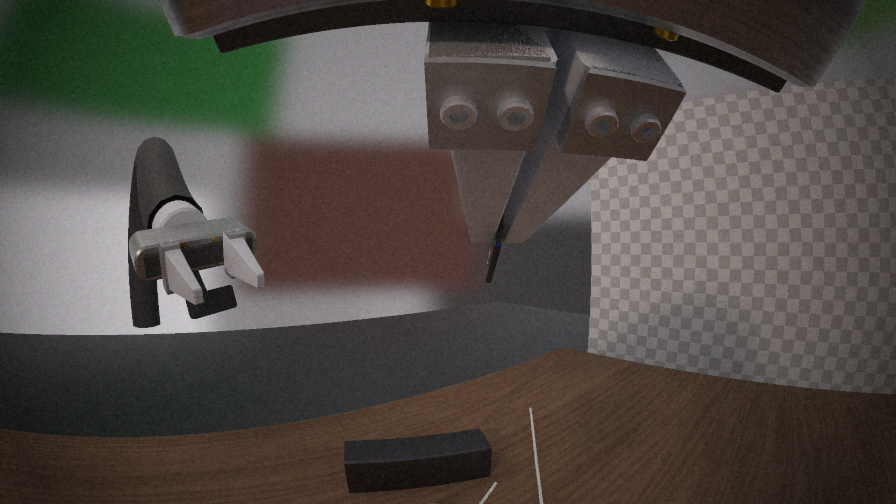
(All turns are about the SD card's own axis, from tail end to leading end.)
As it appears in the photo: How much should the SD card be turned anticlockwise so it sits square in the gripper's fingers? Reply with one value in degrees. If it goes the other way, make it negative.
+7.3
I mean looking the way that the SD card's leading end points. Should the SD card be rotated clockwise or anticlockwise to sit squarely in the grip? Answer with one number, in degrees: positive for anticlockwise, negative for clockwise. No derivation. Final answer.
+7.3
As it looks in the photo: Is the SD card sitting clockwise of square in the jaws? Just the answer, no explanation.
yes
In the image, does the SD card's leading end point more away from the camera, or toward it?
away
